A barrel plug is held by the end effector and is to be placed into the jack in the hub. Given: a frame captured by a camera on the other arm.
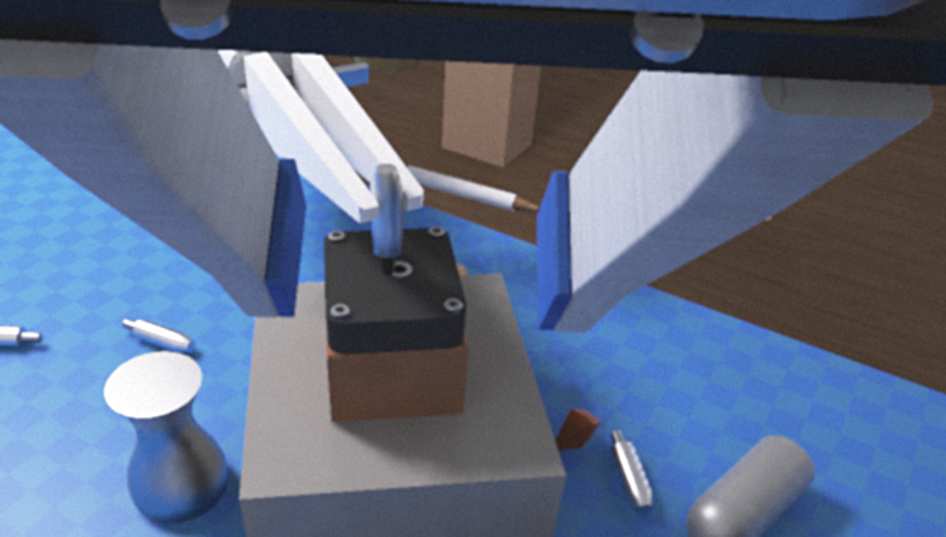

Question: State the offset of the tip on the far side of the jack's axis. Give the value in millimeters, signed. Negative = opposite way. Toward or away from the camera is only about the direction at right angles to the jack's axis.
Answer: -2
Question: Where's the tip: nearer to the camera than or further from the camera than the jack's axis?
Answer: nearer
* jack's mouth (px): (399, 269)
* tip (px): (388, 272)
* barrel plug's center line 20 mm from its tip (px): (387, 229)
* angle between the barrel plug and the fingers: 90°
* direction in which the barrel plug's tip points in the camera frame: [0.00, 0.77, 0.63]
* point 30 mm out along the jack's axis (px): (399, 204)
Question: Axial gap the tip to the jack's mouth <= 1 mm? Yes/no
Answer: yes
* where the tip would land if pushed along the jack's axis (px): (388, 272)
